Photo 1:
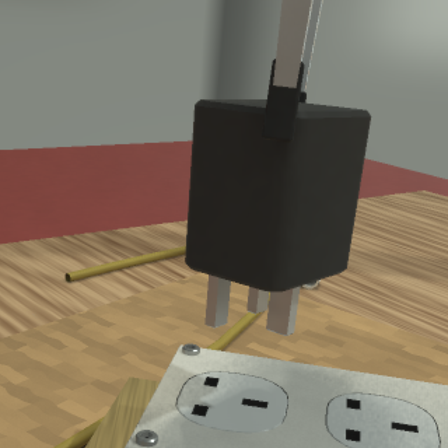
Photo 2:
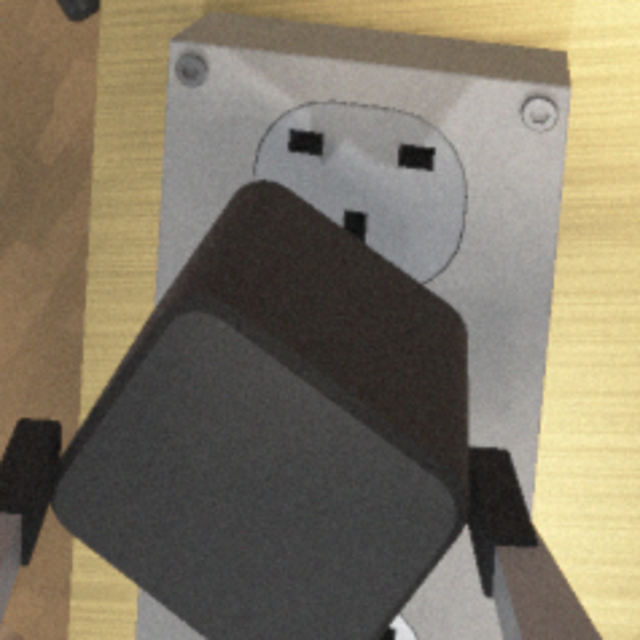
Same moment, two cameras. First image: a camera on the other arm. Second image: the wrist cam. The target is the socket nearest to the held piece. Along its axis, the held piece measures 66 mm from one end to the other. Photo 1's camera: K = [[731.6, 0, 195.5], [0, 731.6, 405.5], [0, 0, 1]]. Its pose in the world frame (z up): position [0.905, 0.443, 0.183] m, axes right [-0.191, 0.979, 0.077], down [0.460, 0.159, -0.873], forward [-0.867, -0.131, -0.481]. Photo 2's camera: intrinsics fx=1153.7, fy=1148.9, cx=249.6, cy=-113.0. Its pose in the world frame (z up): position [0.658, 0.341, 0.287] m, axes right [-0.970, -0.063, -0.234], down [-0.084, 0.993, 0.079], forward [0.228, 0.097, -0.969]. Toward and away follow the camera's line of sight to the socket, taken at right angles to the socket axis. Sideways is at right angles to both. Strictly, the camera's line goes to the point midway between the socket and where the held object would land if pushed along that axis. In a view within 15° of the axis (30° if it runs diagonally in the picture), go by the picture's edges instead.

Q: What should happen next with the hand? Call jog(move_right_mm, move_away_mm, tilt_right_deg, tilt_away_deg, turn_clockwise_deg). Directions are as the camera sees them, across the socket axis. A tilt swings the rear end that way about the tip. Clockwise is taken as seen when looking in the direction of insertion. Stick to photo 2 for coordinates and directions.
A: jog(0.2, -6.5, -2, 2, -30)
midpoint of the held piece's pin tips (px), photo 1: (260, 325)
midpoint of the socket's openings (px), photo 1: (233, 399)
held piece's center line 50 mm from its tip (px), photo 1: (278, 163)
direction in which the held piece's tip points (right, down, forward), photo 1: [-0.07, 0.90, 0.43]
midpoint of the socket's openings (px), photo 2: (357, 196)
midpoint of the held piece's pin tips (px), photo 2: (318, 284)
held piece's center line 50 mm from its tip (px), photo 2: (271, 436)
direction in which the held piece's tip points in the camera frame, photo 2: [0.18, -0.06, 0.98]
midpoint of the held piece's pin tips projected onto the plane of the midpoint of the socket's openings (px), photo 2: (344, 224)
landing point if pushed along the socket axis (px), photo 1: (250, 405)
